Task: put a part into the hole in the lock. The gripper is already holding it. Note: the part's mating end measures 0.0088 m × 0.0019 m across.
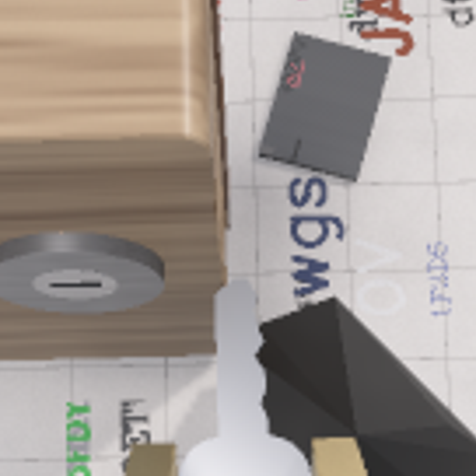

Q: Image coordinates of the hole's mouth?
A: [75, 284]

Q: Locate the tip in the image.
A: [239, 280]

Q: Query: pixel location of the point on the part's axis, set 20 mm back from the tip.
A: [242, 390]

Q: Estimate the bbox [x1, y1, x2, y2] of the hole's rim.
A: [48, 281, 102, 287]

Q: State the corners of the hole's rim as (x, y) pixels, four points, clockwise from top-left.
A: [48, 283], [100, 281], [102, 286], [51, 287]

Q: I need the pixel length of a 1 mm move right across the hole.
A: 5.7

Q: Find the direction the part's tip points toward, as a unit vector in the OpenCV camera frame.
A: [-0.03, -0.99, 0.17]

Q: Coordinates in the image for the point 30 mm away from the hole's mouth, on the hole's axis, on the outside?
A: [76, 450]

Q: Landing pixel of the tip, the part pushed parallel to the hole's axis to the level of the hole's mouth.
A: [239, 280]
